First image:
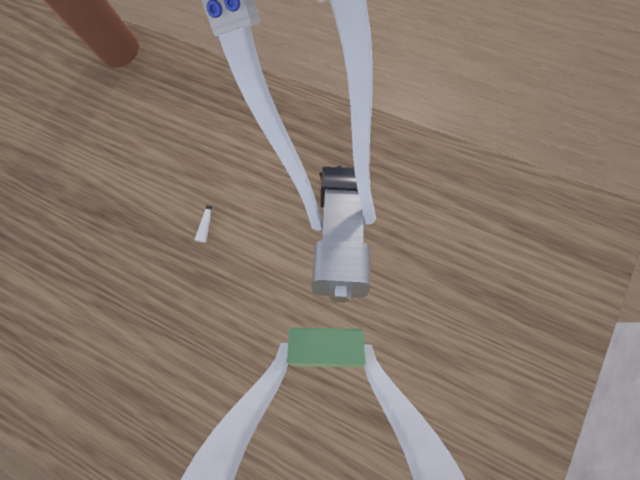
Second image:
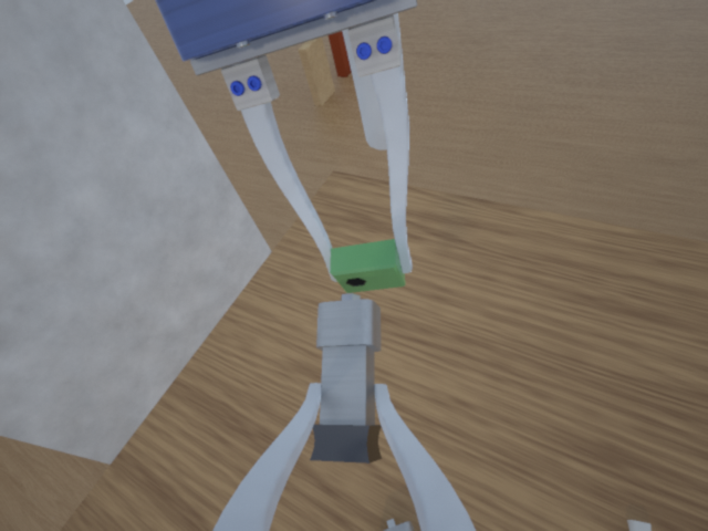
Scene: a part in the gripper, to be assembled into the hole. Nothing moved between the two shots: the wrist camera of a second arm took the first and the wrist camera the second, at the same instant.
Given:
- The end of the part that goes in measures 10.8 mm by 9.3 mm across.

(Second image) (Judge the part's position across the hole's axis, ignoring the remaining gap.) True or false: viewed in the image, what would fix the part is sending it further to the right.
True
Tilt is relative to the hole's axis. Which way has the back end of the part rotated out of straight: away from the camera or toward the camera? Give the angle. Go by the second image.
Away from the camera, 6°
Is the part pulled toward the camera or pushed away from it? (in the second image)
pulled
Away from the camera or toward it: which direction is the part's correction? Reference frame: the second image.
Away from the camera.
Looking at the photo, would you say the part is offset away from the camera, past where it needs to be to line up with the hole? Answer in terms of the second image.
No
